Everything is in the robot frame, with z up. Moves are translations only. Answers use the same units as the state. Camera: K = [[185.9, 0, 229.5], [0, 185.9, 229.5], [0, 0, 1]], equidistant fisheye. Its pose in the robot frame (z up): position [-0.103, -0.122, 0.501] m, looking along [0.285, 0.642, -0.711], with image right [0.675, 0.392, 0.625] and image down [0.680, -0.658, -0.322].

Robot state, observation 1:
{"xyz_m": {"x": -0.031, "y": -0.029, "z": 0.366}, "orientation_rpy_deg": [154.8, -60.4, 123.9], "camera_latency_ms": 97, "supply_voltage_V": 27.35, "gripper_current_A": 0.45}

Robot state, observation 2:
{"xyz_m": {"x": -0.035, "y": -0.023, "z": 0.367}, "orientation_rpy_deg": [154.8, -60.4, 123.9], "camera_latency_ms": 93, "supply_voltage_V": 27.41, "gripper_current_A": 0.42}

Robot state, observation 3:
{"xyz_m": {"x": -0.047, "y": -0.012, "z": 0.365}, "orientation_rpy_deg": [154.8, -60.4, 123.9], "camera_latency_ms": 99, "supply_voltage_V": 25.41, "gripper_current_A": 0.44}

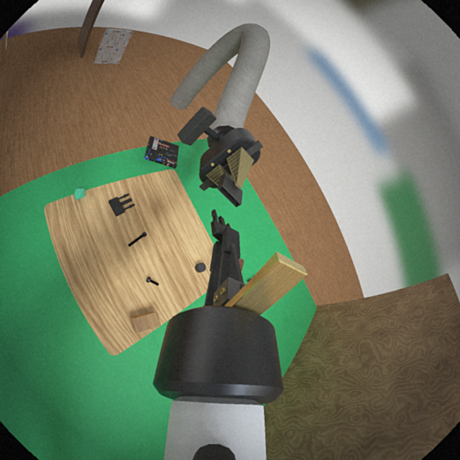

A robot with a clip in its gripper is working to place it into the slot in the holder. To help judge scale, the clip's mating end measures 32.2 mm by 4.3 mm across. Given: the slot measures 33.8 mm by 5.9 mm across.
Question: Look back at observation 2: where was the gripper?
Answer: {"x": -0.035, "y": -0.023, "z": 0.367}

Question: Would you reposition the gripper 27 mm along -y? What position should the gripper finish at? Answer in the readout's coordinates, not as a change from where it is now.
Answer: {"x": -0.047, "y": -0.039, "z": 0.365}
